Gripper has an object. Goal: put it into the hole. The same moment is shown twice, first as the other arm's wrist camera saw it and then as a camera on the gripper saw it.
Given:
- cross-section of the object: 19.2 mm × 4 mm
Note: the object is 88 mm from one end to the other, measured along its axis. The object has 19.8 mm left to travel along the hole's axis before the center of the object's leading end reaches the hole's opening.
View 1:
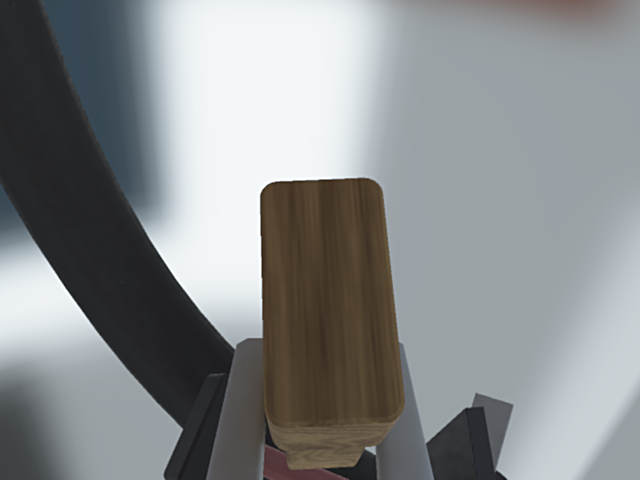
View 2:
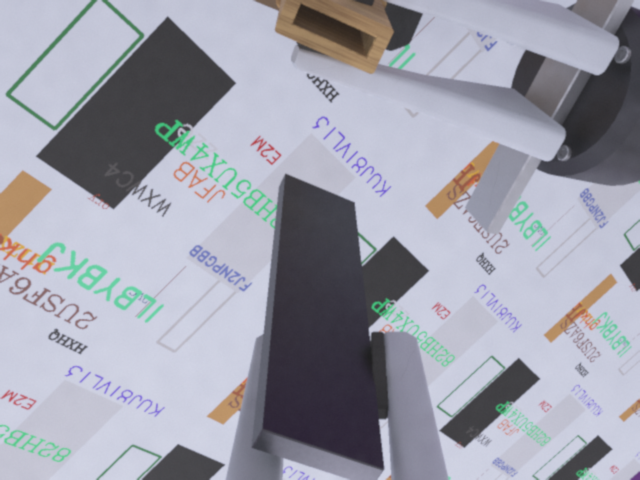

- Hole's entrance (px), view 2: [334, 30]
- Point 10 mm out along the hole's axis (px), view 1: [317, 402]
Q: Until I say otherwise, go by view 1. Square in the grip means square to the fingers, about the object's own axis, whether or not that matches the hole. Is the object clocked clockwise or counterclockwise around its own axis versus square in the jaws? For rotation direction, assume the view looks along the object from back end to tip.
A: Clockwise
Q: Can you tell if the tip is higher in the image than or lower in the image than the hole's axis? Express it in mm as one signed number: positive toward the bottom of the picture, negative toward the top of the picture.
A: 8
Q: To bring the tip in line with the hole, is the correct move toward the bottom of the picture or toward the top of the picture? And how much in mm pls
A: 8 mm up
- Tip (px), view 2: [317, 194]
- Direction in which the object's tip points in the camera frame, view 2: [-0.01, -0.49, 0.87]
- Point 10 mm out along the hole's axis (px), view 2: [335, 40]
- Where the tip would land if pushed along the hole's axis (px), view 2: [316, 163]
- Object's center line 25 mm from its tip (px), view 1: [458, 465]
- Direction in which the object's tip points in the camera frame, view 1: [0.02, -0.41, -0.91]
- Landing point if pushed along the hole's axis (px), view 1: [507, 438]
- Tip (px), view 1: [482, 452]
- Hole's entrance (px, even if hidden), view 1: [318, 391]
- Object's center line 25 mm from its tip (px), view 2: [317, 243]
